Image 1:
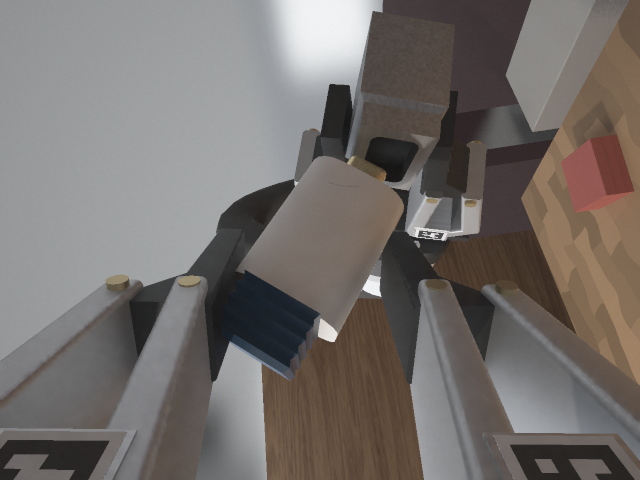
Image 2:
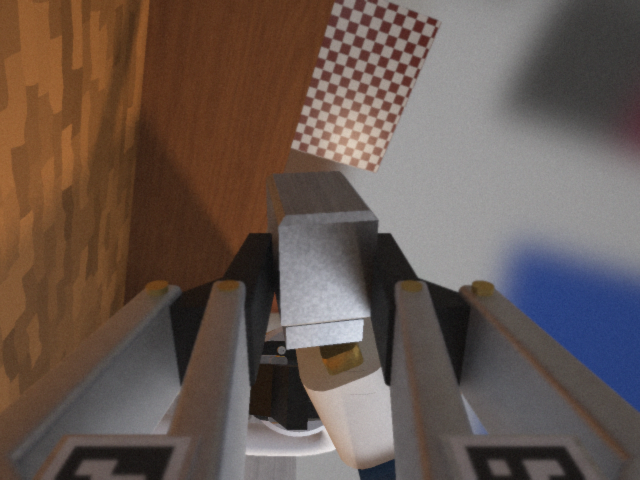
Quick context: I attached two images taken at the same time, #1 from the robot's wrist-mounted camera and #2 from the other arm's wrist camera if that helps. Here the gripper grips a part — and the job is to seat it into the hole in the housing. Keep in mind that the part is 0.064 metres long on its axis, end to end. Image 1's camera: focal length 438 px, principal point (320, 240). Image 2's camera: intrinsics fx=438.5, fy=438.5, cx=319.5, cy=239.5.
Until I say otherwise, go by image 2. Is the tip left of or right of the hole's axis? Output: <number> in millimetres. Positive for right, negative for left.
6

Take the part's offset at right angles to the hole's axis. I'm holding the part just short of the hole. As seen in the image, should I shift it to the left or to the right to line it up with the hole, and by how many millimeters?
To the left, 6 mm

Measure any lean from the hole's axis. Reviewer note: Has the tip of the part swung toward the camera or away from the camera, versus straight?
The tip has swung 5° toward the camera.

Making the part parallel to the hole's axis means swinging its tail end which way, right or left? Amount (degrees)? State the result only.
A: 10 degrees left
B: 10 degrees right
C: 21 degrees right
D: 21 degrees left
D

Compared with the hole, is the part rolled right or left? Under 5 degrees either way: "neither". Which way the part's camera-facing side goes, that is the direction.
neither

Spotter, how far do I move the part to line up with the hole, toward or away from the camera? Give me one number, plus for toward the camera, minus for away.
-2 mm

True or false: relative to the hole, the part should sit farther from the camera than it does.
True

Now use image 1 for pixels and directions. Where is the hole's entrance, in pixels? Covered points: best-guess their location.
(387, 161)

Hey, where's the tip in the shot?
(365, 180)

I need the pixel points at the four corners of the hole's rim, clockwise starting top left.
(372, 135), (421, 143), (400, 183), (358, 176)

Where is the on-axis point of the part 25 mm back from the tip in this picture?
(326, 244)

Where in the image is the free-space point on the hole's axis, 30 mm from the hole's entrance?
(376, 250)

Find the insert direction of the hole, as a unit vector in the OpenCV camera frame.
[0.16, -0.93, 0.32]

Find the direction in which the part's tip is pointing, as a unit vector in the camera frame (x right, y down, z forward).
[0.50, -0.81, 0.31]

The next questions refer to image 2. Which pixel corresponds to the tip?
(333, 330)

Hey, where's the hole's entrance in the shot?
(314, 310)

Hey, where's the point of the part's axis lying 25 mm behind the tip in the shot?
(355, 379)

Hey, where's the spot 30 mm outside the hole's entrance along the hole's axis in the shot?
(313, 380)

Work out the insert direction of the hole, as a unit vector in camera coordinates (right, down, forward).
[0.02, -0.90, -0.44]

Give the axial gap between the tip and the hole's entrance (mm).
6

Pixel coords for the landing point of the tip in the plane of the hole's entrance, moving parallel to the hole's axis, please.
(333, 314)

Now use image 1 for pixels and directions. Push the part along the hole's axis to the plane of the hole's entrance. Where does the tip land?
(367, 163)
